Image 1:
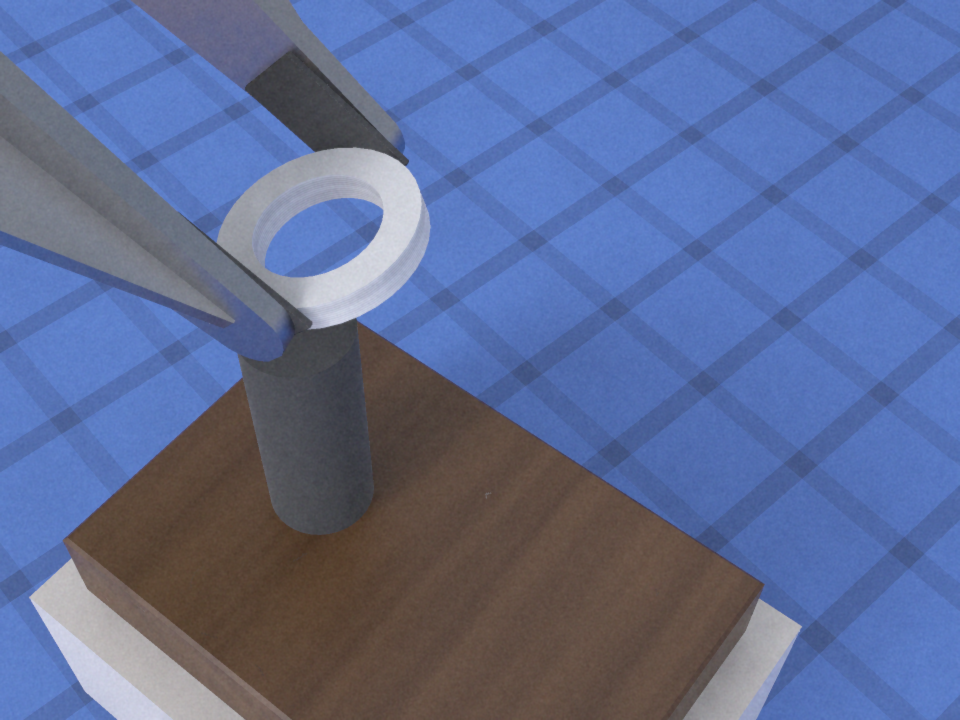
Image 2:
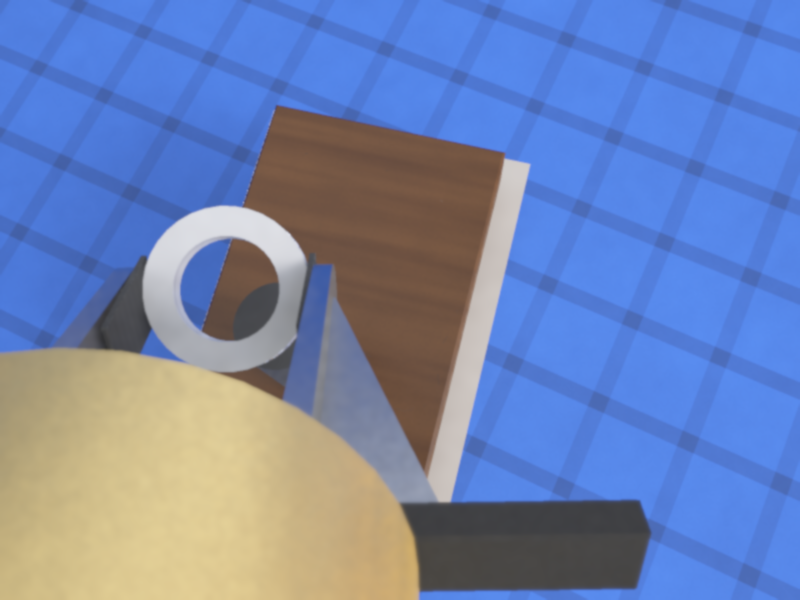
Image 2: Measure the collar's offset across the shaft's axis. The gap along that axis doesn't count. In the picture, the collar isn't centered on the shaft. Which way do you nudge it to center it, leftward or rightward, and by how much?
Rightward, 6.0 mm

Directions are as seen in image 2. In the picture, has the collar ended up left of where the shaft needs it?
Yes

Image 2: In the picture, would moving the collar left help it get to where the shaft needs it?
No

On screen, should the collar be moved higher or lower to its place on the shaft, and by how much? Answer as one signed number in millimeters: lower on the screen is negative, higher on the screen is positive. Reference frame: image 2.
-3.9 mm

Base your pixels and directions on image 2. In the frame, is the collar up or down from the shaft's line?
It's up from the line in the frame.

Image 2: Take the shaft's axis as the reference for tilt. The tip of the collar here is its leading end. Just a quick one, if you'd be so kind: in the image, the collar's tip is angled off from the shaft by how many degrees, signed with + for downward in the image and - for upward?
-13.9°

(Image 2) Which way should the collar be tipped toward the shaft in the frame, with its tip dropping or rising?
dropping

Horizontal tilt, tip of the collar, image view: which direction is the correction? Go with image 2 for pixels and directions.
Right
